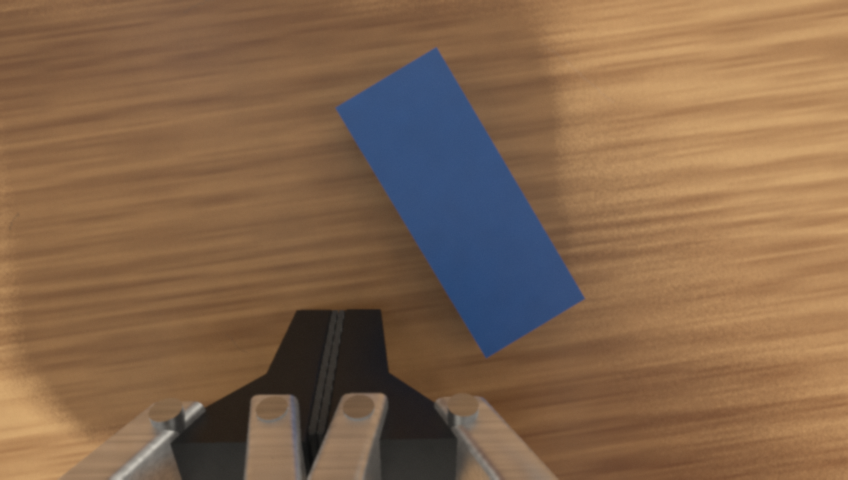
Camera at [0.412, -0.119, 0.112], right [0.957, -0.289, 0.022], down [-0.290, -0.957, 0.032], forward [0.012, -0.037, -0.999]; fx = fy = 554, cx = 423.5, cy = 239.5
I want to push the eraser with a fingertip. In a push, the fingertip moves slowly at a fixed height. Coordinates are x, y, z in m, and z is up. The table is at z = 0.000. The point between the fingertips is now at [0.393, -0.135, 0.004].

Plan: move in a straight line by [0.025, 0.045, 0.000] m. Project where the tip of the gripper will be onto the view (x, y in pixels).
[398, 69]

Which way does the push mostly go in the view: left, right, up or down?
up

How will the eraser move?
It slides, and turns clockwise by about 25° (seen from above).

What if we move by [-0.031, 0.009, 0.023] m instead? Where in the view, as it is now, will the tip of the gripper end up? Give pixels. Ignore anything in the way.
[109, 365]
